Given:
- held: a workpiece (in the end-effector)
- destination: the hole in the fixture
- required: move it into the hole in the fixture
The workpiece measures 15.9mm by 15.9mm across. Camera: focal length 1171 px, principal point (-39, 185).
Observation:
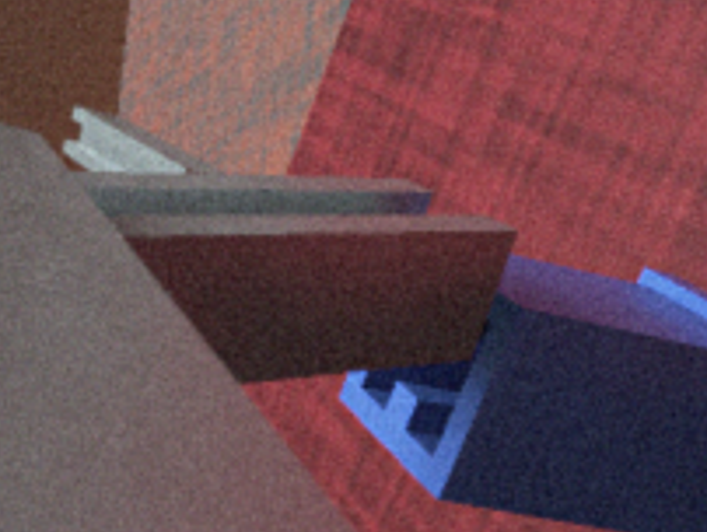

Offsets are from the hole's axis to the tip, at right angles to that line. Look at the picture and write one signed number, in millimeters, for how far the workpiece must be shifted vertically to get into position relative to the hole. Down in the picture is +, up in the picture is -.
+11.0 mm
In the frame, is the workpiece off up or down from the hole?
up
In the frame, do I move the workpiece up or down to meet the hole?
down
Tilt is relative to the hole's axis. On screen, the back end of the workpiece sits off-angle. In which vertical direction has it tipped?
Down
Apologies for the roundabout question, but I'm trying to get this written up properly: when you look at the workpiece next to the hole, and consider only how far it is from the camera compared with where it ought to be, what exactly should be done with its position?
Move it farther from the camera
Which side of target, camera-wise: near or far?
Near.
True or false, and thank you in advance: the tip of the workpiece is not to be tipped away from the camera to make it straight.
True
